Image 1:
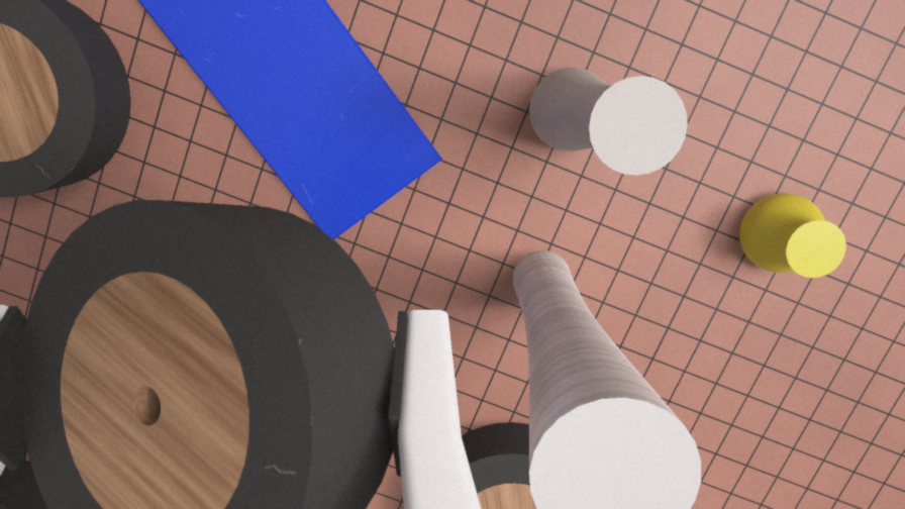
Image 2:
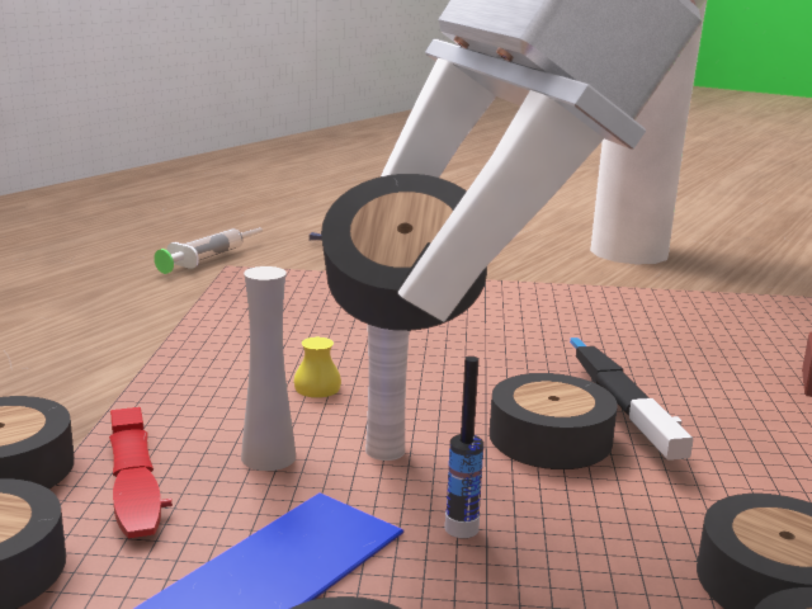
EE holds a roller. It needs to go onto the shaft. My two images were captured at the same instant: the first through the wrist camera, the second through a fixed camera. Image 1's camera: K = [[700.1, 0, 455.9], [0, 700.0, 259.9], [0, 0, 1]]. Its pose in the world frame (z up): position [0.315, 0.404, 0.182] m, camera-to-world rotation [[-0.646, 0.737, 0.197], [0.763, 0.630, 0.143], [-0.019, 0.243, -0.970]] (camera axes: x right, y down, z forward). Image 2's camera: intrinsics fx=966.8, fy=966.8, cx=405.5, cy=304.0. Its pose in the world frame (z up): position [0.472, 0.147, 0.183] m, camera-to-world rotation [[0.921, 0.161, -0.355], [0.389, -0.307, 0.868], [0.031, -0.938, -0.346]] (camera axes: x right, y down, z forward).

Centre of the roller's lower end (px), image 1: (254, 378)
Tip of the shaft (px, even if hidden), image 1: (258, 416)
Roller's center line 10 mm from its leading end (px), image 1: (200, 392)
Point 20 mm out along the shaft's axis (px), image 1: (221, 474)
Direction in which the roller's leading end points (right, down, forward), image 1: [0.44, -0.02, 0.90]
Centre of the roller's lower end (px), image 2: (406, 271)
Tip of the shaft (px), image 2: (471, 358)
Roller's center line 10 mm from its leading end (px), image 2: (405, 248)
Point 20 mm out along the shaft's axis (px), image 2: (475, 298)
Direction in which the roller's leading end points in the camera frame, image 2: [0.03, 0.67, 0.74]
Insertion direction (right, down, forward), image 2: [-0.03, 0.94, 0.35]
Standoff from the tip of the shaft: 27 mm
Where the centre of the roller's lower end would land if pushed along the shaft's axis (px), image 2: (404, 353)
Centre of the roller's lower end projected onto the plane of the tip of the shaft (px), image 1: (299, 317)

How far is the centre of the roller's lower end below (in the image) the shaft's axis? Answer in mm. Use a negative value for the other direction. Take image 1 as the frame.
-20

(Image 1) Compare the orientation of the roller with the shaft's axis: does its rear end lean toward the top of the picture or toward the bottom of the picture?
Up

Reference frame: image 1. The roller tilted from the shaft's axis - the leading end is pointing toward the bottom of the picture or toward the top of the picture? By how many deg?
11° down

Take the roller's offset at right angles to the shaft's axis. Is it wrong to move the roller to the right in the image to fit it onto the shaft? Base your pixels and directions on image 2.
No

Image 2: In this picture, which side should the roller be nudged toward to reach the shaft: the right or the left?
It should be nudged toward the right.
